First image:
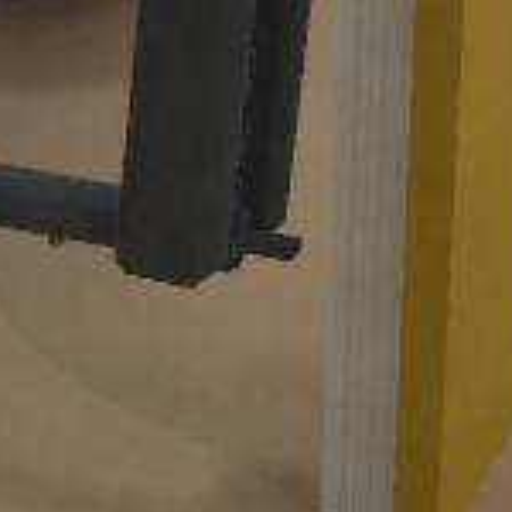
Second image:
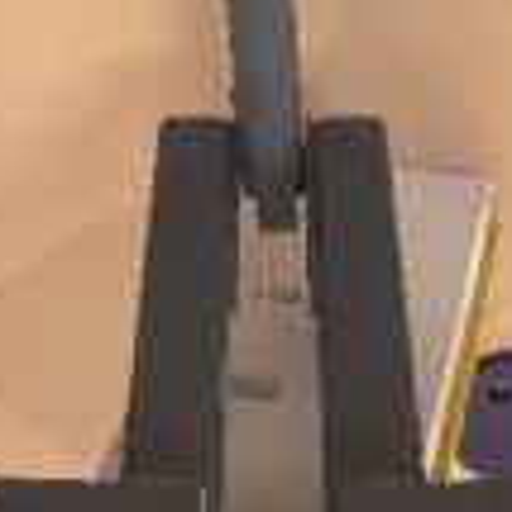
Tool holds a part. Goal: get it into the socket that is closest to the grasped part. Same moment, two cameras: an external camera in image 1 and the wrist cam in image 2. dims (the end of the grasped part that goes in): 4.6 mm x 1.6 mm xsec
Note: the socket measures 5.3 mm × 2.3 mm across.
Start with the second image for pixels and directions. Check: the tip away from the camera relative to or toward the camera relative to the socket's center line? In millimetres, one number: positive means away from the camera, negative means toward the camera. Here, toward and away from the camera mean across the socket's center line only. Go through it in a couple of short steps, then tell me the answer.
The second image: tip at [278, 229], socket at [280, 293]
The first image: tip at [295, 249], socket at [365, 233]
Let g be the gap along the axis, d the offset away from the second image's camera, and s the offset to the right in the second image
s ≈ 0.1 mm
In the second image it looks 7.4 mm out along the axis: 0.76 g + 0.65 d = 7.4
In the first image it looks 2.9 mm across the axis (down is positive): 0.96 d - 0.3 s = 2.9
Solving: g = 7.1 mm, d = 3.1 mm
So: 3.1
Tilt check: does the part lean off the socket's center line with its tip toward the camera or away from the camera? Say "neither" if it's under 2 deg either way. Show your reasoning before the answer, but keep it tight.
If it were straight, the part would be seen about 52° from end-on
It's seen about 52° from end-on
Its tail end leans 52 - 52 = 0°
So: neither
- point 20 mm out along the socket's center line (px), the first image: [178, 195]
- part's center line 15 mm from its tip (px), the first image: [155, 223]
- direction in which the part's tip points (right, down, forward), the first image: [0.94, 0.20, -0.29]
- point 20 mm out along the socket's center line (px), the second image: [275, 152]
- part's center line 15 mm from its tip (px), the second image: [269, 119]
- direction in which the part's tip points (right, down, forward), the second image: [0.07, 0.91, 0.42]
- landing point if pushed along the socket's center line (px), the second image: [280, 276]
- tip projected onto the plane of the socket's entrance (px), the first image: [361, 263]
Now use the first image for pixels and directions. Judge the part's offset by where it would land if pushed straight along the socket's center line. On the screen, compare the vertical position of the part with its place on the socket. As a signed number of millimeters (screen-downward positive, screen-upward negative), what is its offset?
+2.9 mm
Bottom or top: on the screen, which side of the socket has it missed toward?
bottom
